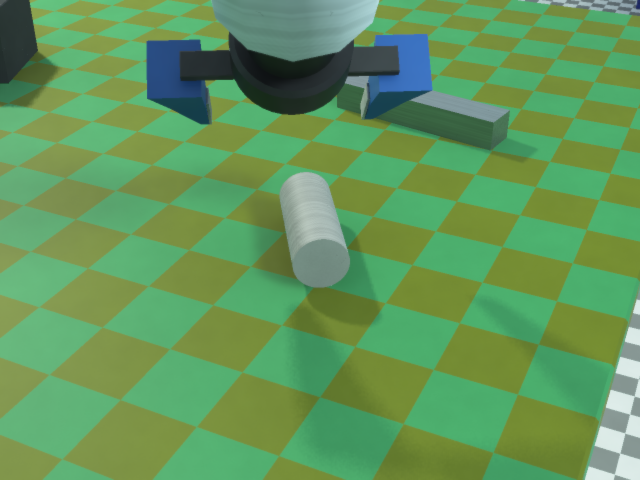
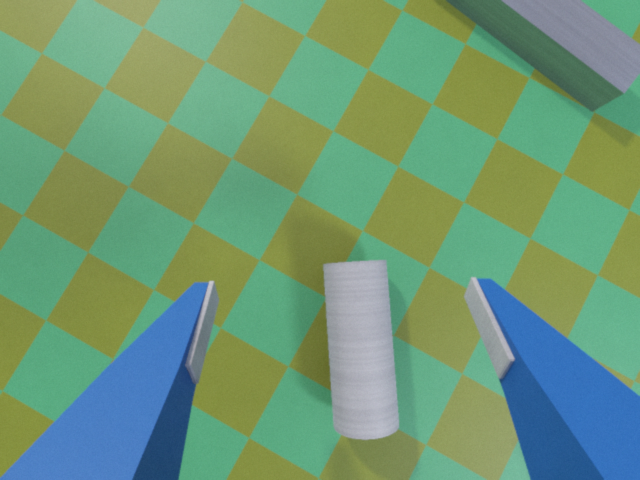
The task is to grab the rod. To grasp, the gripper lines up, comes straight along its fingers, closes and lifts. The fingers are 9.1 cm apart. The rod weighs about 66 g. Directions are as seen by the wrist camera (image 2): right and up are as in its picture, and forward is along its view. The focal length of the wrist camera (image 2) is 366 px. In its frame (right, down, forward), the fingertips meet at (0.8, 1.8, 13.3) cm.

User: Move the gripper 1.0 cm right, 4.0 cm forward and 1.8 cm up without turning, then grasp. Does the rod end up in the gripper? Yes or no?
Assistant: No

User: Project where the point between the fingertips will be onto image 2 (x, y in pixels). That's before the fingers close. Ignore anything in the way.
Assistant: (358, 238)

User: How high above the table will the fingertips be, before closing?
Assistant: 4.1 cm
